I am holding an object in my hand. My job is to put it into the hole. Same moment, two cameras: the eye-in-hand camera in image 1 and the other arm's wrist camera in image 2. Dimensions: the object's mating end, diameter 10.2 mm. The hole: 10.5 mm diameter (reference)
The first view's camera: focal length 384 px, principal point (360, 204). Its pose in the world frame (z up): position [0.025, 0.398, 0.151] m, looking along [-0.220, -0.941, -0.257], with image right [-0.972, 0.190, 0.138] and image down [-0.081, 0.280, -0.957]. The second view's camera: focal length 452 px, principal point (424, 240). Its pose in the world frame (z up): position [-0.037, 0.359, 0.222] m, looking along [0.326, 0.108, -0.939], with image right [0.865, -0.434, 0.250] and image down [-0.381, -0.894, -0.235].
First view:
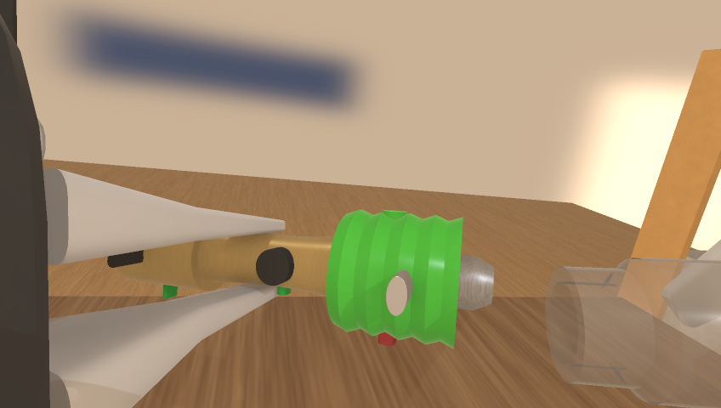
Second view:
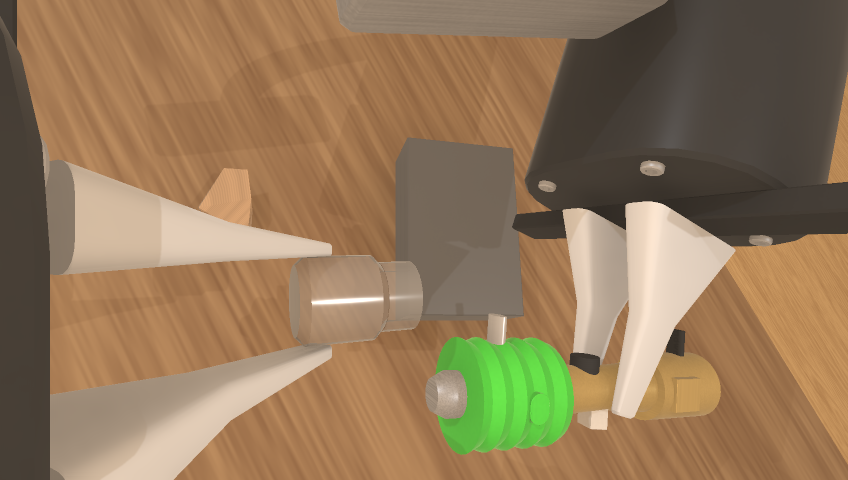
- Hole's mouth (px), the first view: (562, 322)
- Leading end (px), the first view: (491, 285)
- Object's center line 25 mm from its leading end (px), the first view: (363, 270)
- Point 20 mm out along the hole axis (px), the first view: (407, 312)
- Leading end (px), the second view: (431, 394)
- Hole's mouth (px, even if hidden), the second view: (409, 295)
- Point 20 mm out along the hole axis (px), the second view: (488, 290)
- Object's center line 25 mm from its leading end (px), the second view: (527, 390)
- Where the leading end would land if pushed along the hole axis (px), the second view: (409, 398)
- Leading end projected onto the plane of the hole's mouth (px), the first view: (521, 286)

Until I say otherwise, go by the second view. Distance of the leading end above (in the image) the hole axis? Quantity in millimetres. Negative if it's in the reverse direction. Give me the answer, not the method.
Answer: -21.4

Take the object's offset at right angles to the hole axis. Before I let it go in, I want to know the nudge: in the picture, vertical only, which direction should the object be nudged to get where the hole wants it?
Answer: Up

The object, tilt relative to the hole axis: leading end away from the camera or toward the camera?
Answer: Away

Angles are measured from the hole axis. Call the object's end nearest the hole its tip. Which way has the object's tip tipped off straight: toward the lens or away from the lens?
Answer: Away from the lens, by 2°.

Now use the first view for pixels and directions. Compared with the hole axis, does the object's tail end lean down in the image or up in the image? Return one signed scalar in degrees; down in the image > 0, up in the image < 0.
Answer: -4

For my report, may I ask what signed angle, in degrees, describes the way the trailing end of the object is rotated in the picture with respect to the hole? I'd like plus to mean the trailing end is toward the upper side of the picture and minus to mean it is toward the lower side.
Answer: +4°
